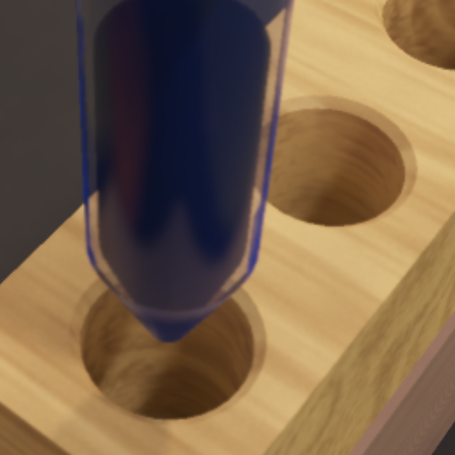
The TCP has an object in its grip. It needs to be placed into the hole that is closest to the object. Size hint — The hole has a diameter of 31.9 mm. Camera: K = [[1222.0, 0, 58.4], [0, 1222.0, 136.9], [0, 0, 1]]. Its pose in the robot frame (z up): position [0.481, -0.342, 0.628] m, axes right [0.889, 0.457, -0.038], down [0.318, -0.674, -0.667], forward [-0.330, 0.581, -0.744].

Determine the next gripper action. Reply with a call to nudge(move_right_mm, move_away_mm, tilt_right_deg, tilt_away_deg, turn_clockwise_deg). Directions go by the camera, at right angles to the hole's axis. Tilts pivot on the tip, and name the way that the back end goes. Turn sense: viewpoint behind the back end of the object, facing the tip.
nudge(-0.1, 0.2, 0, 0, 0)
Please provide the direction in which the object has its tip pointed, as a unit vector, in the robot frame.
[0.00, -0.01, -1.00]
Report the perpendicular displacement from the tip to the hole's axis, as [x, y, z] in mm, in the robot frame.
[-0.1, 0.2, 0.0]
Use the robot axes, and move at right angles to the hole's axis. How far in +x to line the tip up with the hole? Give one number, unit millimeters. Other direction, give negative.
0
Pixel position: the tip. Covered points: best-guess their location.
(167, 326)
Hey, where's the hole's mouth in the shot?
(167, 335)
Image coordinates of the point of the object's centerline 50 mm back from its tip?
(177, 139)
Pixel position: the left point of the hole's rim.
(79, 330)
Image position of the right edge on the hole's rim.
(255, 341)
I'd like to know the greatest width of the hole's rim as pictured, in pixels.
176 px
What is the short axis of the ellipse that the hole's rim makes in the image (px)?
148 px
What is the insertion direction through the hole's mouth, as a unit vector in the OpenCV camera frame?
[0.04, 0.67, 0.74]
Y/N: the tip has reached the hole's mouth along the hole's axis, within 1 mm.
No
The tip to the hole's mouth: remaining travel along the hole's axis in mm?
4 mm
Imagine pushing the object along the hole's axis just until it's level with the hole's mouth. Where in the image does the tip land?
(167, 337)
